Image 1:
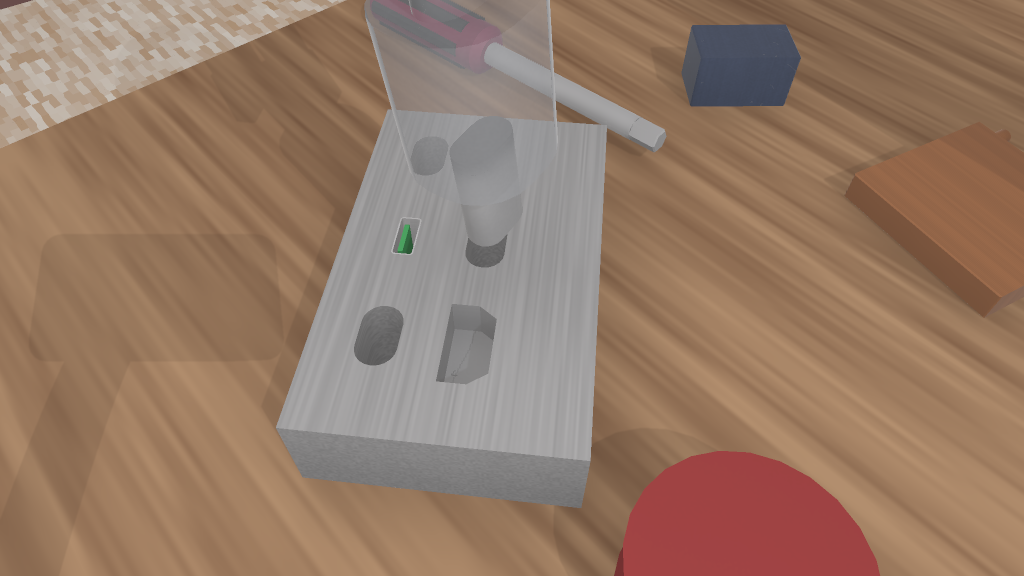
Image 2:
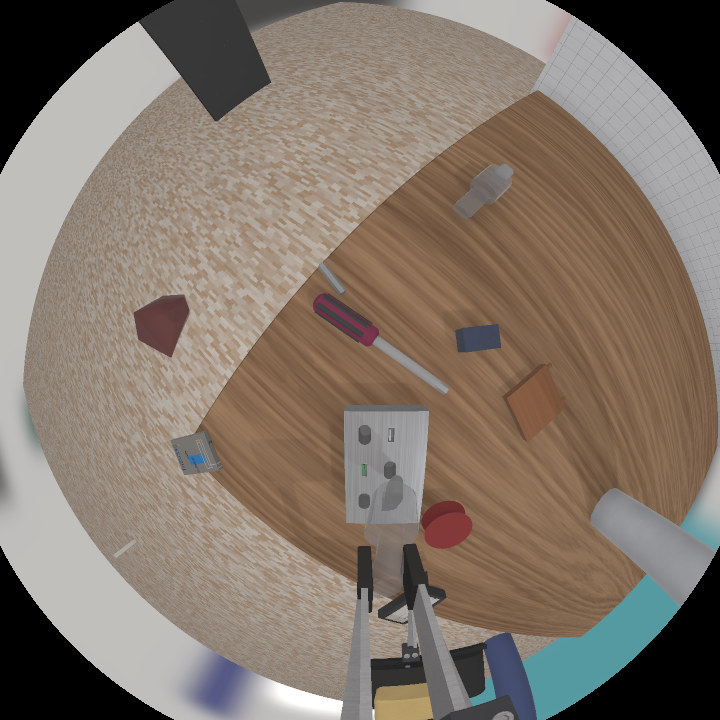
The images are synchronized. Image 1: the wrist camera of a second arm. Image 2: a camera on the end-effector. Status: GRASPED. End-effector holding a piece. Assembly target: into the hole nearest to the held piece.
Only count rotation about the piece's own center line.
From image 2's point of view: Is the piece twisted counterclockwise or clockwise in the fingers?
clockwise

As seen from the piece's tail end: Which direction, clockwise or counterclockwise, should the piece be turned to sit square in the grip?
counterclockwise

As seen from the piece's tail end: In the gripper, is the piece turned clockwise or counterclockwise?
clockwise

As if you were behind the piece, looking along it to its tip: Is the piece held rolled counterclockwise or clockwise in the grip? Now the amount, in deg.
29 deg clockwise
